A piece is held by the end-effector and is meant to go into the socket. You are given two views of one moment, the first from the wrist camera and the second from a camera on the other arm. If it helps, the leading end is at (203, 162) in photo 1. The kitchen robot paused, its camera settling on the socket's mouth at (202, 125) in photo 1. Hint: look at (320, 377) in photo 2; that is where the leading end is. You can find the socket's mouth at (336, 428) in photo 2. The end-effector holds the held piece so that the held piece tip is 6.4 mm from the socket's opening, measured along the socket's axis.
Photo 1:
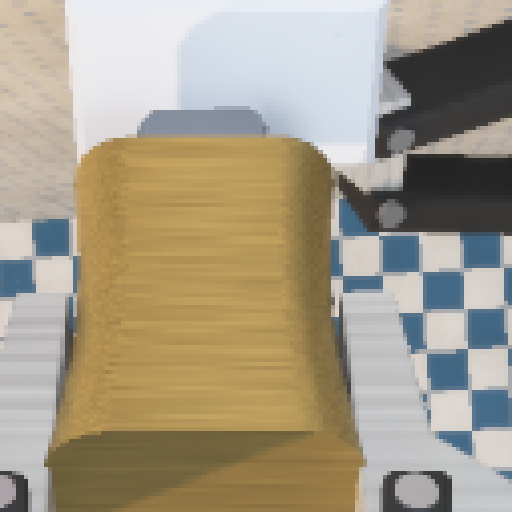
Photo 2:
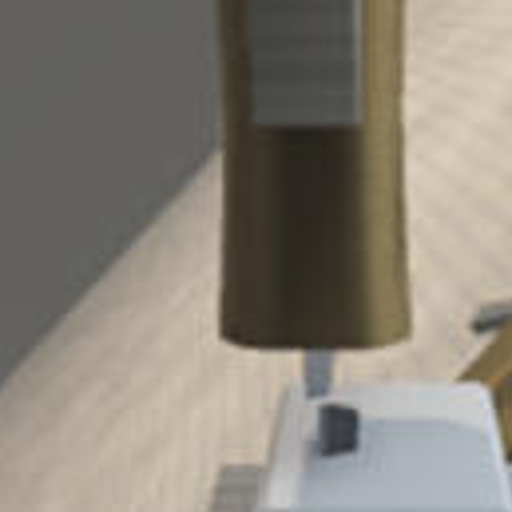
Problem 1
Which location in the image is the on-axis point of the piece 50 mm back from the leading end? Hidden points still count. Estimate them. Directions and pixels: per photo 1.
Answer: (204, 429)
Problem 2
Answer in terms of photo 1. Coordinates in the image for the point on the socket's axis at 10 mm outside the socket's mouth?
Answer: (203, 168)
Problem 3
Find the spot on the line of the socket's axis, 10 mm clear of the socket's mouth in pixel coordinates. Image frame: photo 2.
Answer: (335, 348)
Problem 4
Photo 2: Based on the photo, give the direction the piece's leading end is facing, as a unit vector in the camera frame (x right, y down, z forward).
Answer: [0.00, 0.93, 0.36]
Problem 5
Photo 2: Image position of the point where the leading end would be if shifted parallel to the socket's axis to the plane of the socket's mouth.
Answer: (321, 428)
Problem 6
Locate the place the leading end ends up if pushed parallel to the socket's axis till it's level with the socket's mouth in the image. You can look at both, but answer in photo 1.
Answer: (203, 135)
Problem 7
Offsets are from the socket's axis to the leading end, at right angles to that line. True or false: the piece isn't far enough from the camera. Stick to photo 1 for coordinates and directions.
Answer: False
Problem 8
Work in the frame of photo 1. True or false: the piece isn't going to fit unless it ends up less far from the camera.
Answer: True
